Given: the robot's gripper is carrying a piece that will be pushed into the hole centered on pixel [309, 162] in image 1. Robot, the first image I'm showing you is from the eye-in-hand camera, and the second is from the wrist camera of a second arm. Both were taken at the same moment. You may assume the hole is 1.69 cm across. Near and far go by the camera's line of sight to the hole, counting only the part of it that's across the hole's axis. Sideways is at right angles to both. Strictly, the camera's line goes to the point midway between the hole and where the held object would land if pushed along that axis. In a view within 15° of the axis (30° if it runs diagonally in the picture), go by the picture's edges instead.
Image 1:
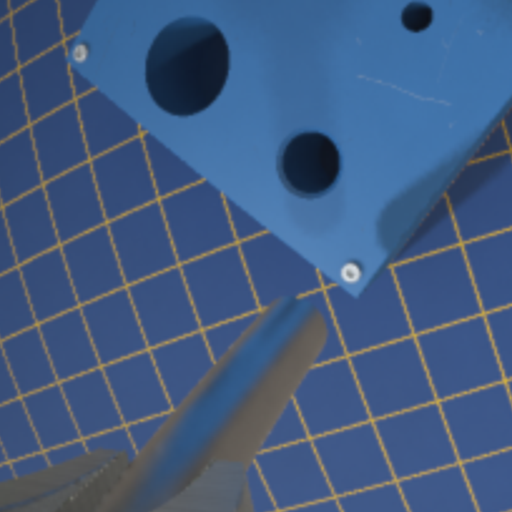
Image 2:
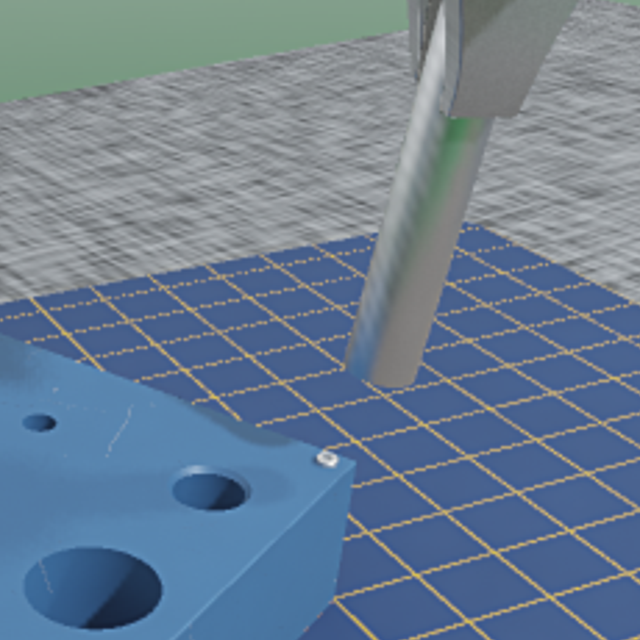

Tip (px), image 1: [294, 328]
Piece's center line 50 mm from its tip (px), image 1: [204, 448]
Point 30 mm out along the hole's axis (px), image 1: [265, 172]
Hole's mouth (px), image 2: [209, 487]
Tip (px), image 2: [379, 369]
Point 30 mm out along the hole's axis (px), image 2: [220, 371]
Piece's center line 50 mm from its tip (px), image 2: [441, 153]
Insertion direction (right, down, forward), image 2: [-0.08, 0.80, 0.59]
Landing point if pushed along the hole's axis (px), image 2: [360, 478]
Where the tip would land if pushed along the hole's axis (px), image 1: [329, 296]

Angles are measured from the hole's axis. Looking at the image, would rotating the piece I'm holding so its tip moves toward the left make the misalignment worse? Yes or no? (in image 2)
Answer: Yes
